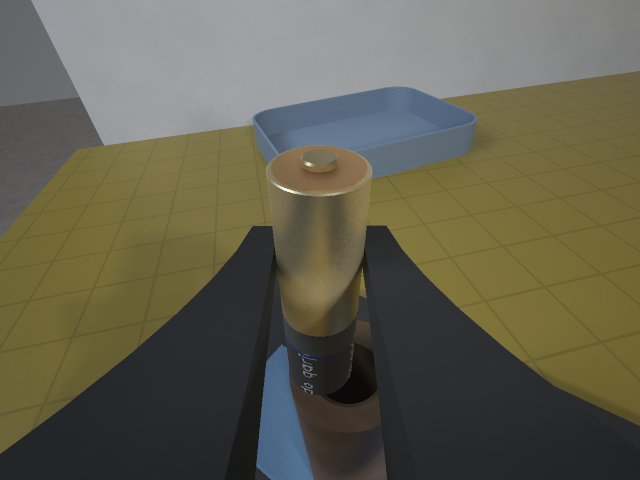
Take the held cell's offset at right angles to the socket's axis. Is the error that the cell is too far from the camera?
No
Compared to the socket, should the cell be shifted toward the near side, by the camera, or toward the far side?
Toward the far side, 1.7 mm.
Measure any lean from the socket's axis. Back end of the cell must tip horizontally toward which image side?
Left
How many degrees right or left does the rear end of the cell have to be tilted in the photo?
4° left.
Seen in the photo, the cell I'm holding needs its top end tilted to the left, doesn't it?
Yes
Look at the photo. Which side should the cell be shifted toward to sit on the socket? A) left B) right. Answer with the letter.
B
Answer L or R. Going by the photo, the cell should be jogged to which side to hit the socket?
R
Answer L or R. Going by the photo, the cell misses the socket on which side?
L
